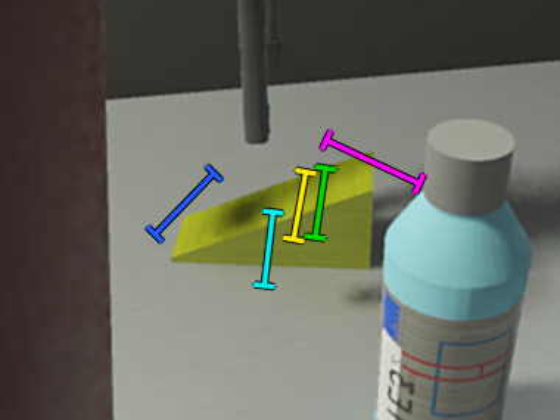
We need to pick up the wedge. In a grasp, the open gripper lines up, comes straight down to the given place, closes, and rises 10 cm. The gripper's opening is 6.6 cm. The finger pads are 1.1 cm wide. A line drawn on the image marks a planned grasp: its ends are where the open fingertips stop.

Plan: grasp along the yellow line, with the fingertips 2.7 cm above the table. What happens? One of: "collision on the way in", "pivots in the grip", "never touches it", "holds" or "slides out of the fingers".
holds
